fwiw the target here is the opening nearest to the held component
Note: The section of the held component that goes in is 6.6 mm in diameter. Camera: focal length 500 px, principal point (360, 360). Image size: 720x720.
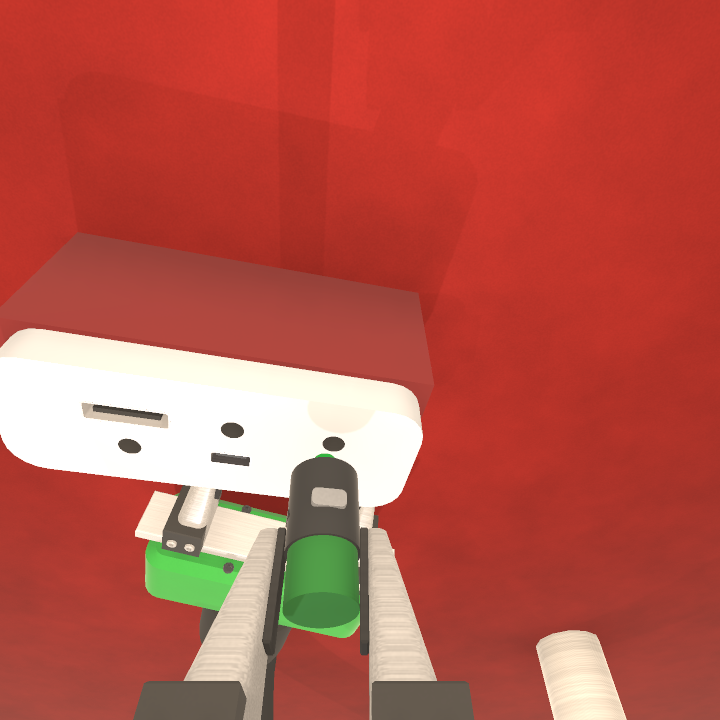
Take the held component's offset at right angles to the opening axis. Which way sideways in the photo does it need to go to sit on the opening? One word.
right

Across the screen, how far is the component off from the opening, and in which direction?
2.4 mm to the left

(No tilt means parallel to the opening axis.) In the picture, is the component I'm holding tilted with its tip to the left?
Yes

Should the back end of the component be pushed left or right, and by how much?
Left, 2°

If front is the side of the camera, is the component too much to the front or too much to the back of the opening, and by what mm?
Too much to the front, 2.3 mm.
